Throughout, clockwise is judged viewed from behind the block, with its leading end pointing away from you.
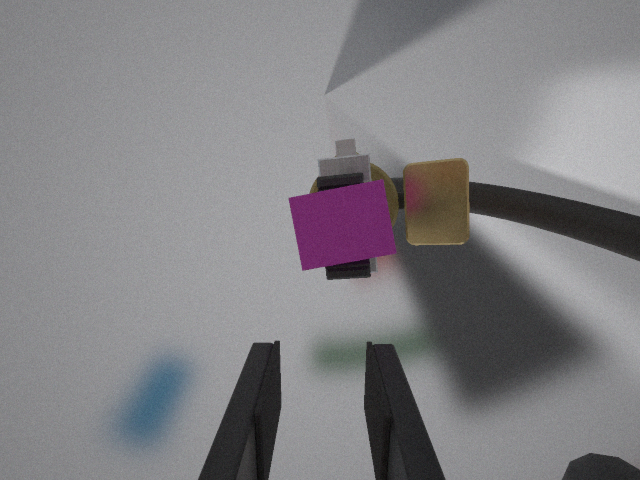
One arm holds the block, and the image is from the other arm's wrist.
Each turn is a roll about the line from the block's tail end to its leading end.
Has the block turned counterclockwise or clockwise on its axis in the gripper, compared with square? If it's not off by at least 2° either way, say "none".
clockwise
